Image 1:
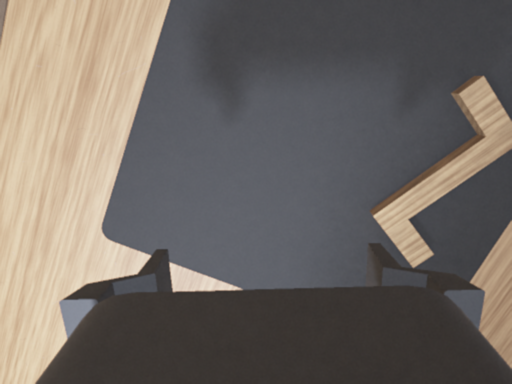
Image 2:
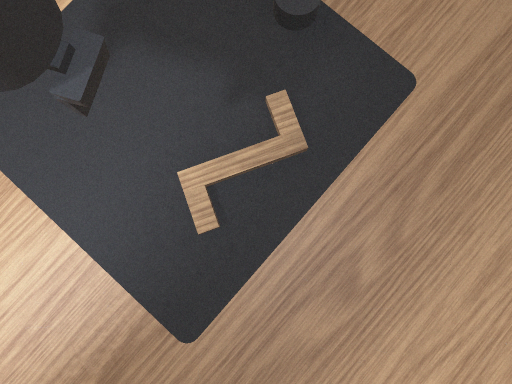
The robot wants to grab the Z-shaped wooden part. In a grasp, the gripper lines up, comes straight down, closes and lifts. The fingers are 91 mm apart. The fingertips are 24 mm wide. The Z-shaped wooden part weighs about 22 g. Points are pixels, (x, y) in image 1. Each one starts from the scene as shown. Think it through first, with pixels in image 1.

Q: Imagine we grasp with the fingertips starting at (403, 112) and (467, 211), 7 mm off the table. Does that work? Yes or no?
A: Way in: clear.
The fingers overlap it by 4 mm from their tips.
Width at the pads: 17 mm
Once gripped, the pads press on it head-on.
Weight: about 22 g
Center of mass: (442, 177), 2 mm horizontally from the middle of where it's gripped
The pads can hold that.
Answer: Yes

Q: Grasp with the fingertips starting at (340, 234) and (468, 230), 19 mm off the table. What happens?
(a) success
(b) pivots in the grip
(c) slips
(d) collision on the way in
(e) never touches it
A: Way in: clear.
Between the pads: nothing. They close 8 mm short of it.
Answer: e

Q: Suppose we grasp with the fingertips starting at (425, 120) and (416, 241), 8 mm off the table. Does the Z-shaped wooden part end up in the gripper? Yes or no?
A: Way in: a finger hits the Z-shaped wooden part at (401, 244).
Answer: No

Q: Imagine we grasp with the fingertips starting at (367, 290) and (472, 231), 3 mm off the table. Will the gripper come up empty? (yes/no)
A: Way in: clear.
The fingers overlap it by 8 mm from their tips.
Width at the pads: 17 mm
Once gripped, the pads press on it head-on.
Weight: about 22 g
Center of mass: (442, 177), 63 mm horizontally from the middle of where it's gripped
The pads can hold that.
Answer: no

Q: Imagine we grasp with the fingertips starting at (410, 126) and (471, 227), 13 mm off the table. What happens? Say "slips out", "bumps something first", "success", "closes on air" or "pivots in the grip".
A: Way in: clear.
Between the pads: nothing. They close 2 mm short of it.
Answer: closes on air

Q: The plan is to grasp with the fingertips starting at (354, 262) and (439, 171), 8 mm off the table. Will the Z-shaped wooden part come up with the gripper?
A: Way in: a finger hits the Z-shaped wooden part at (453, 181).
Answer: No
